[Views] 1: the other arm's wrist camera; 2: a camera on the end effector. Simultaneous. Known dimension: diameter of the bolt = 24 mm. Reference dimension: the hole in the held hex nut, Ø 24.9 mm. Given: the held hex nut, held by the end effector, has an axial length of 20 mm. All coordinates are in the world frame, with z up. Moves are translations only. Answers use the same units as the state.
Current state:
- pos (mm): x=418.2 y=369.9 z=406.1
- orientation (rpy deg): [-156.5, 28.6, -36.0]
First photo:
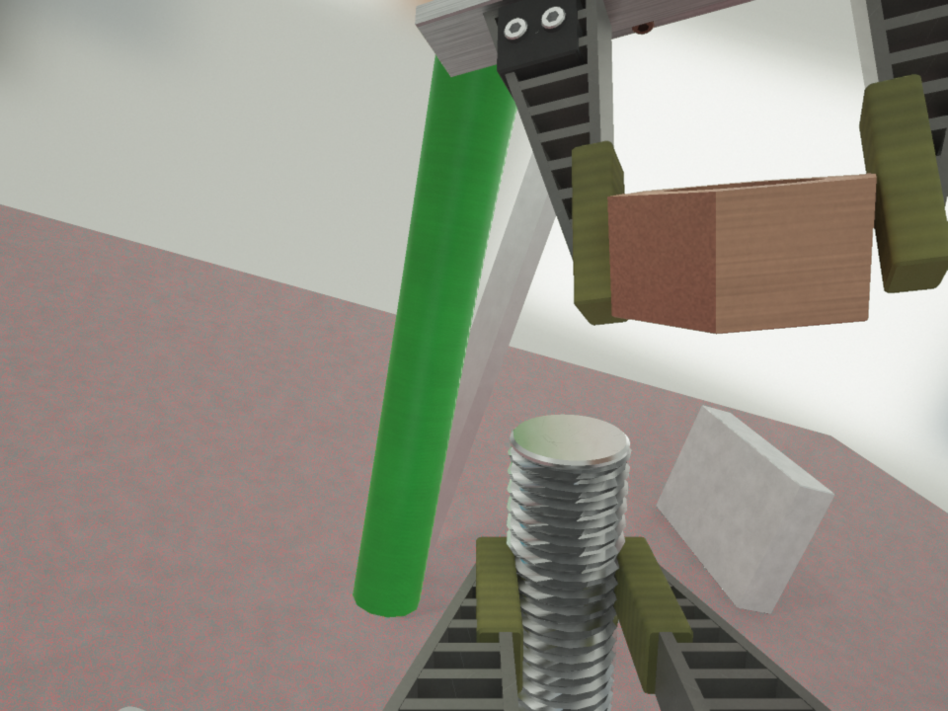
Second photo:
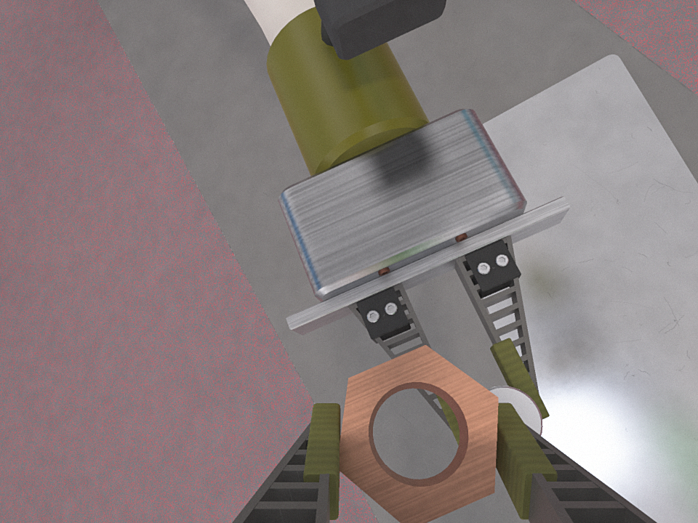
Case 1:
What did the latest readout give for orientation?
[-156.5, 28.6, -36.0]

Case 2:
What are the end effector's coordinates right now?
x=418.2 y=369.9 z=406.1

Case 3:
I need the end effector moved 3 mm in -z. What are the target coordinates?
x=418.2 y=369.9 z=403.1
